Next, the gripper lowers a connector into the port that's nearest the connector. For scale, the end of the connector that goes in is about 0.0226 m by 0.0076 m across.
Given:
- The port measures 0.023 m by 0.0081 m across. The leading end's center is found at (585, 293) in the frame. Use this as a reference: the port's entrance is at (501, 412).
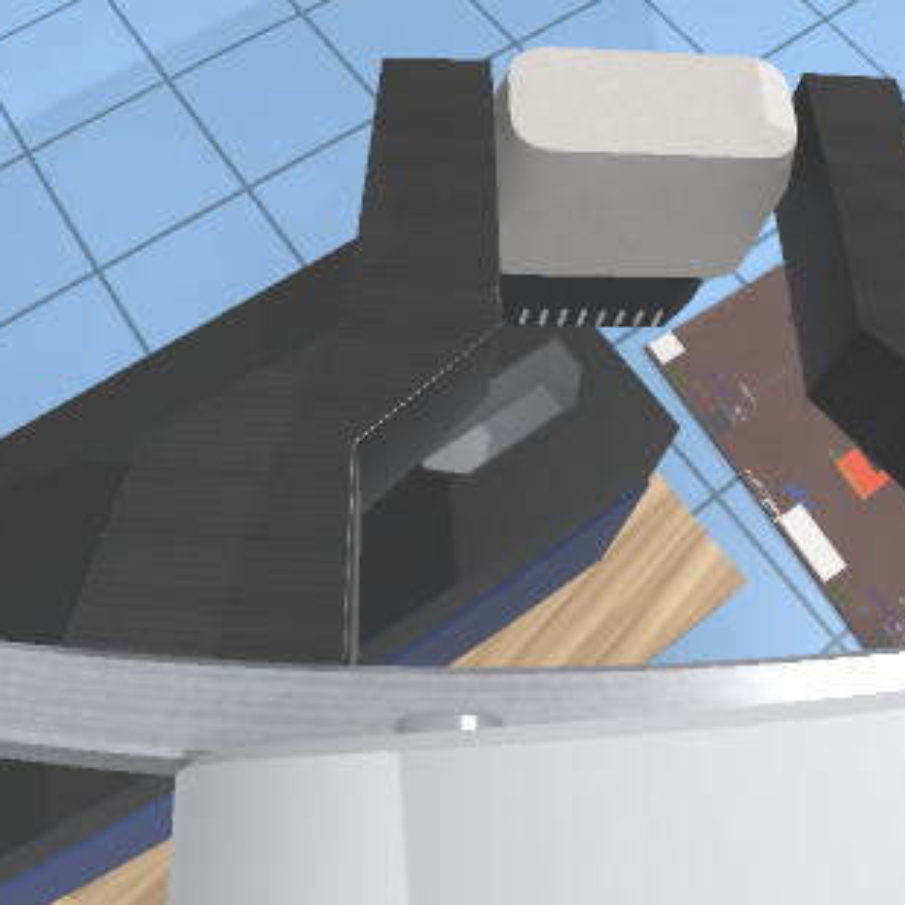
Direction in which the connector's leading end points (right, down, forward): [-0.01, 0.51, 0.86]
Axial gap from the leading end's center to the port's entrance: 24.5 mm
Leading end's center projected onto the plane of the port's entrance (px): (553, 390)

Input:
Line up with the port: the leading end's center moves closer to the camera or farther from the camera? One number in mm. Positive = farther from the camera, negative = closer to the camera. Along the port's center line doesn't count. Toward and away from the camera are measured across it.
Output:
-4.7

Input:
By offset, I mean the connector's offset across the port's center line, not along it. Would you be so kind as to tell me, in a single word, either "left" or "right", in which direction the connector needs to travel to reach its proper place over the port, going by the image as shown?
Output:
left

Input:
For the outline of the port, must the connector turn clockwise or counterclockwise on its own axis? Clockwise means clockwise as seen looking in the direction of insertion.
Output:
Counterclockwise

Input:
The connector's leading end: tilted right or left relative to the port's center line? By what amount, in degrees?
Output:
Left, 1.2°
